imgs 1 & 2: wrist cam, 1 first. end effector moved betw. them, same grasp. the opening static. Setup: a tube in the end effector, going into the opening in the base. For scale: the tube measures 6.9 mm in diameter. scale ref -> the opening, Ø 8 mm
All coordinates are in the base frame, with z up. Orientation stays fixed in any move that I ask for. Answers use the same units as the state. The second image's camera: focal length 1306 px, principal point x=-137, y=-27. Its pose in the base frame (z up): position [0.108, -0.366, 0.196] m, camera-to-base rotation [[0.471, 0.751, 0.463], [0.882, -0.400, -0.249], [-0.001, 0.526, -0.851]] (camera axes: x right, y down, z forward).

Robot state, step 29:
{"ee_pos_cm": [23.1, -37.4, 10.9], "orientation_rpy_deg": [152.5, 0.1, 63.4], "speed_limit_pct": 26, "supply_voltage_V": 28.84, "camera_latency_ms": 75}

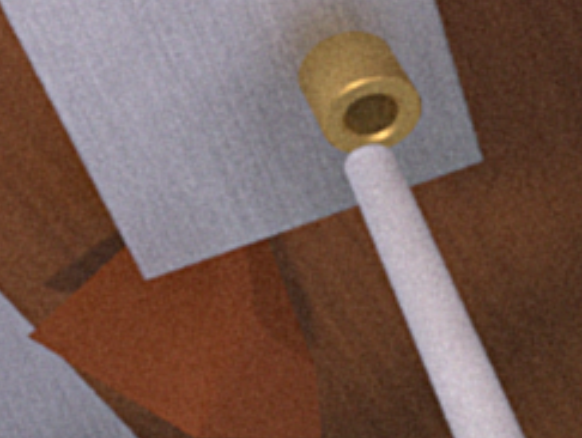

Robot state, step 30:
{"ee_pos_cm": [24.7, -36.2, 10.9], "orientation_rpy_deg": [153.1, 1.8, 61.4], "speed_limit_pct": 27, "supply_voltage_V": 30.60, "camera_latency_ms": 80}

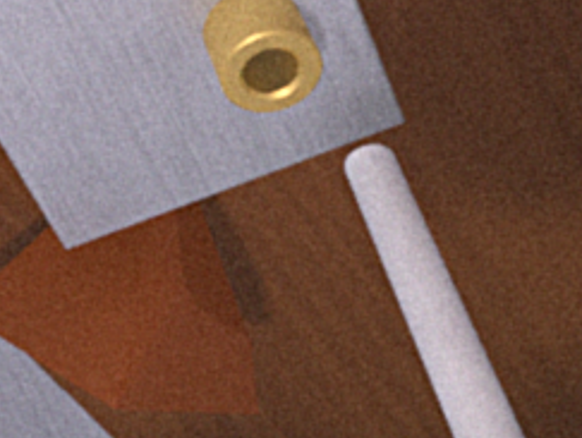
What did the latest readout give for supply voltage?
30.60 V
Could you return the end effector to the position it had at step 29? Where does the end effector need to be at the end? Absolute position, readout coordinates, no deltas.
[23.1, -37.4, 10.9]
